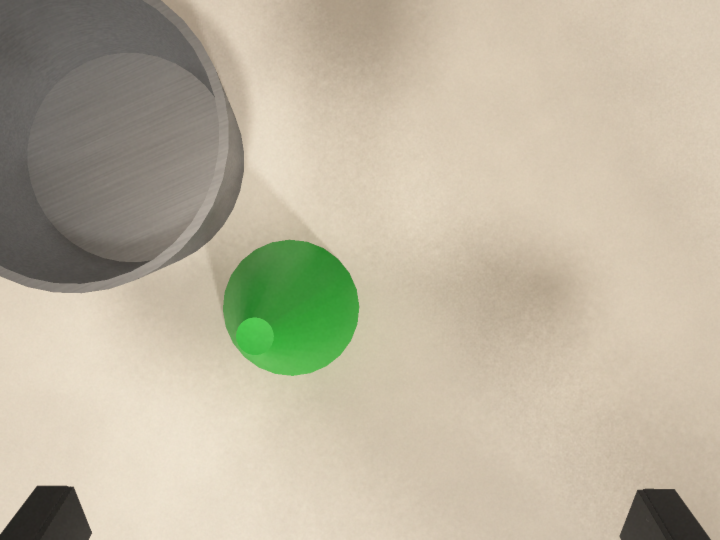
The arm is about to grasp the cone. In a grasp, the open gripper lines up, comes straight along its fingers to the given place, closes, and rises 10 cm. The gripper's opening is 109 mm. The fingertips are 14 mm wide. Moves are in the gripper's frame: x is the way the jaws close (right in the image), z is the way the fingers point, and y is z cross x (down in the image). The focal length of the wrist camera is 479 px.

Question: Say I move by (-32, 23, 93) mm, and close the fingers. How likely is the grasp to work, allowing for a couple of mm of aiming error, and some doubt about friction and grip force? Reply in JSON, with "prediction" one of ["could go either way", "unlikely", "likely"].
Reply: {"prediction": "likely"}

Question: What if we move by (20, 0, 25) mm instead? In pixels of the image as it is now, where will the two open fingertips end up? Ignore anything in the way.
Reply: (217, 420) and (660, 422)

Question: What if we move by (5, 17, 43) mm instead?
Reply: (190, 418) and (558, 420)
